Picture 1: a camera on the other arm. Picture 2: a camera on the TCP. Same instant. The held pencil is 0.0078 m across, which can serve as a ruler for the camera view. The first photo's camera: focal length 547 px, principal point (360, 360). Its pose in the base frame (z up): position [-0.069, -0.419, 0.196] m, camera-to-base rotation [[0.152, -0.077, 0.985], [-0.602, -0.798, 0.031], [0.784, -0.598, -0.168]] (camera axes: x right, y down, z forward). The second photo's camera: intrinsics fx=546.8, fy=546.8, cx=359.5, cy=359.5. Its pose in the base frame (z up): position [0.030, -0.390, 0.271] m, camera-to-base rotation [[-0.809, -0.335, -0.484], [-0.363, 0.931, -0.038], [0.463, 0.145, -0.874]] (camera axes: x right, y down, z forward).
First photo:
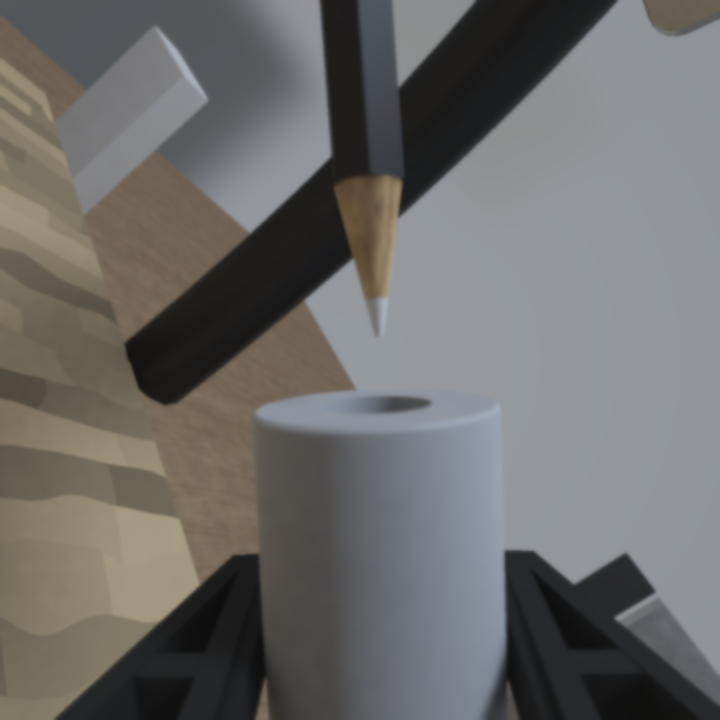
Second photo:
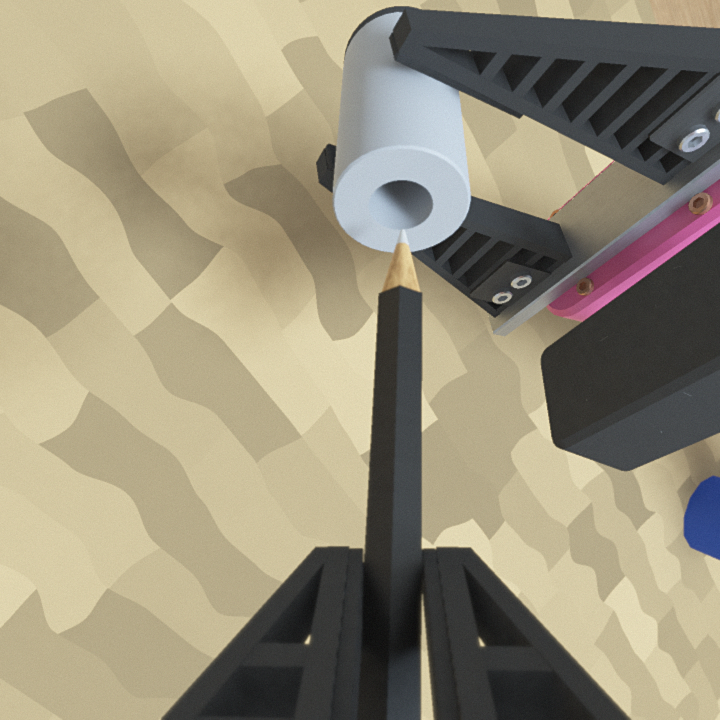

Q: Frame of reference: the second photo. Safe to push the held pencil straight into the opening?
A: Yes. It's lined up and straight, so push it straight in.
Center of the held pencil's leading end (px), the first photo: (379, 336)
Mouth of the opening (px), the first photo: (374, 404)
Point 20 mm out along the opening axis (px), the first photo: (366, 203)
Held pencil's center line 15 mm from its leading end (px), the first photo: (368, 185)
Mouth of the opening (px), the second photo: (400, 206)
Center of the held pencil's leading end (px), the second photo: (402, 230)
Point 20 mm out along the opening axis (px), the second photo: (401, 293)
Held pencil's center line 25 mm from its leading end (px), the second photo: (399, 354)
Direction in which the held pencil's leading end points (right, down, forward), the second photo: [0.06, -0.85, 0.52]
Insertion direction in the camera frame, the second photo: [0.03, -0.84, 0.53]
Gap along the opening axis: 6.9 mm
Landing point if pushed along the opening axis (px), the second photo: (402, 203)
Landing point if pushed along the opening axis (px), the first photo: (381, 403)
